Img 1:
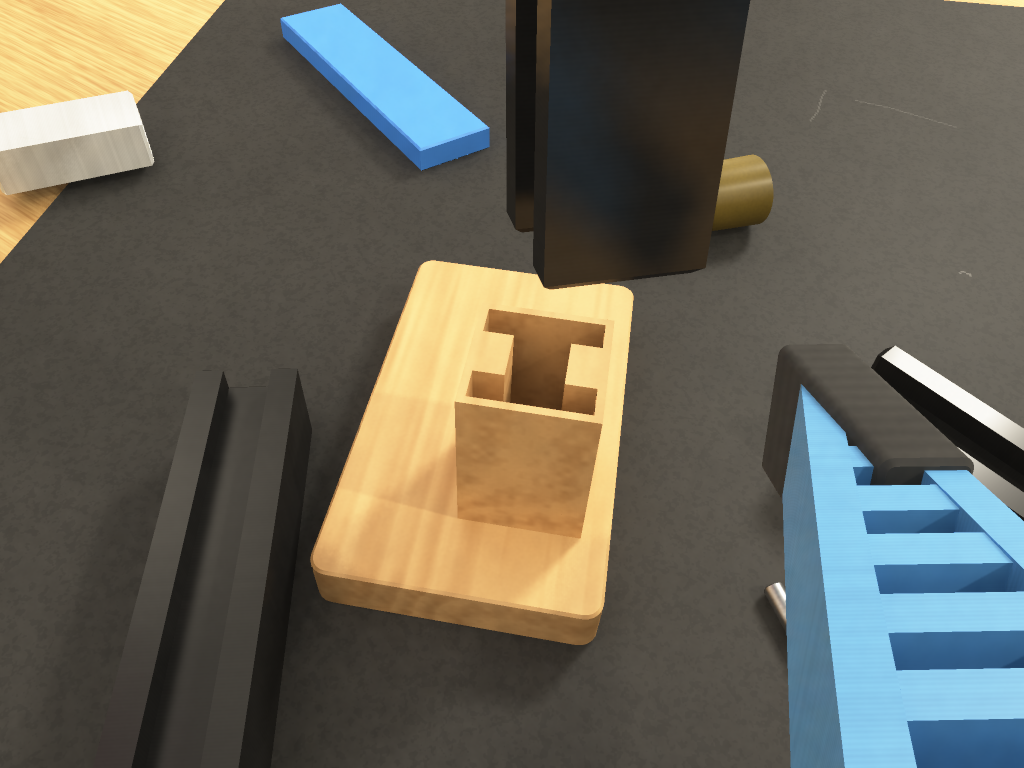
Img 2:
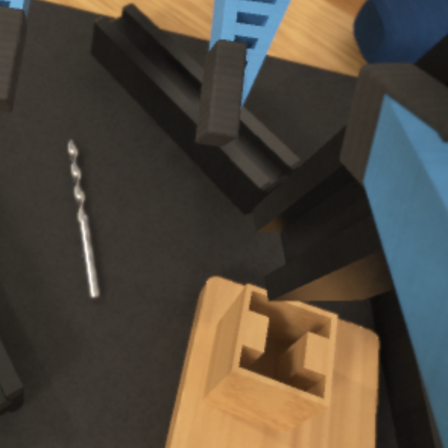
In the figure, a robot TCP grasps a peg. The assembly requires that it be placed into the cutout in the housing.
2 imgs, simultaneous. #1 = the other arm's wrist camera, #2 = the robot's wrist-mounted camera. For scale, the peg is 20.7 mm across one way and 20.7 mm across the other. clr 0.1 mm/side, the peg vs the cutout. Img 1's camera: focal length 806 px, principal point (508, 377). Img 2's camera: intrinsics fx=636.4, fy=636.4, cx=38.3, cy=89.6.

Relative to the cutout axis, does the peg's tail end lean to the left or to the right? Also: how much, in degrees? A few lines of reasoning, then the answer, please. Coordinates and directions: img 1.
Tip at (599, 246)
20 mm back along its center line: (610, 94)
If it were straight, that would be at (620, 108)
The difference has a component of 10.1 px to the left
At about 8.67 px/mm, that's 10.1 / 8.67 = 1.2 mm
Its tail end leans asin(1.2 / 20) = 3° that way, so its tip points to the right
Answer: 3° left
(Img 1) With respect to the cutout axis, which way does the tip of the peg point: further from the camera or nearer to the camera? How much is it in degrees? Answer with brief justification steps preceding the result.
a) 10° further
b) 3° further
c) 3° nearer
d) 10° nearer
Tip at (599, 246)
20 mm back along its center line: (610, 94)
If it were straight, that would be at (620, 108)
The difference has a component of 15.3 px further from the camera
At about 4.39 px/mm, that's 15.3 / 4.39 = 3.5 mm
Its tail end leans asin(3.5 / 20) = 10° that way, so its tip points nearer to the camera
Answer: d
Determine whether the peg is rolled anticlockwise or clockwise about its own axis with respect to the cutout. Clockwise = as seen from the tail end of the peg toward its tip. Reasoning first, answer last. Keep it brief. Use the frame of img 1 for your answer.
Across its tip, its midline runs from (532, 253) to (664, 239)
Matched to the cutout, that would run from (531, 241) to (669, 251)
So it's rolled about 22° anticlockwise
Answer: anticlockwise
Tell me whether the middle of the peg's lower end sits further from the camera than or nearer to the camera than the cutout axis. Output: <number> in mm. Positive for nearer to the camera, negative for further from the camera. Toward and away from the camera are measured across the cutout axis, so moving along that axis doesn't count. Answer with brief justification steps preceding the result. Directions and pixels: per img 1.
Img 1: tip at (599, 246), cutout at (538, 359)
Img 2: tip at (303, 254), cutout at (286, 341)
Let g be the gap along the axis, d the offset away from img 1's camera, and s the offset to the right in img 1
s ≈ 7.1 mm
In img 1 it looks 15.6 mm out along the axis: 0.69 g + 0.73 d - 0.03 s = 15.6
In img 2 it looks 16.4 mm out along the axis: 0.44 g - 0.73 d - 0.52 s = 16.4
Solving: g = 31.8 mm, d = -8.4 mm
Answer: 8.4
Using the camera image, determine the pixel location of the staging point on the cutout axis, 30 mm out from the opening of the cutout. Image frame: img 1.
(551, 214)
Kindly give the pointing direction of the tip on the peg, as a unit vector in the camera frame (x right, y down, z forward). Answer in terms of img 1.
[0.00, 0.79, 0.61]
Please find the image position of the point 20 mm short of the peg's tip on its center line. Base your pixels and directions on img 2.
(341, 232)
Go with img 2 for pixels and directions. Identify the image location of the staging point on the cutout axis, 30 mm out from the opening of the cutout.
(330, 302)
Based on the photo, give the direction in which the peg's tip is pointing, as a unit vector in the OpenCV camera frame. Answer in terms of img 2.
[-0.02, 0.45, 0.89]
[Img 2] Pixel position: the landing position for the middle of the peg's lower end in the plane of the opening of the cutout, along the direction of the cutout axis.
(262, 302)
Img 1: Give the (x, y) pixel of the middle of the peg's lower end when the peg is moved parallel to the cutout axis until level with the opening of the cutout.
(576, 401)
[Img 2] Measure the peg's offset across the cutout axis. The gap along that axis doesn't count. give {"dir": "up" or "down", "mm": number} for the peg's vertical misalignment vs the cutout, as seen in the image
{"dir": "up", "mm": 10.2}
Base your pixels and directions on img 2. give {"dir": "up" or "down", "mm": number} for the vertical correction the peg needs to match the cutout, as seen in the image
{"dir": "down", "mm": 10.2}
